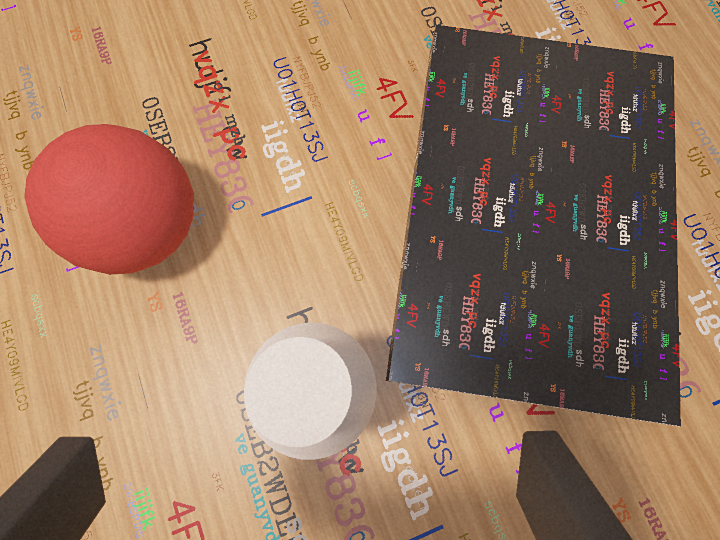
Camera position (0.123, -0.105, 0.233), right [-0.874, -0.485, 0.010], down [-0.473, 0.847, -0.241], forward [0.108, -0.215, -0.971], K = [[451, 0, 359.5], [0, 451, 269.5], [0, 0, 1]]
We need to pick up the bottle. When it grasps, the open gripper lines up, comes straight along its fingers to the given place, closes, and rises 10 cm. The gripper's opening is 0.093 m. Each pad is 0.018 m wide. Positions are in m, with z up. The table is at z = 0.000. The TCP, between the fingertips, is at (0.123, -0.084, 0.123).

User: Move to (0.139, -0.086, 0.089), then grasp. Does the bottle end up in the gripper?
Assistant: Yes.
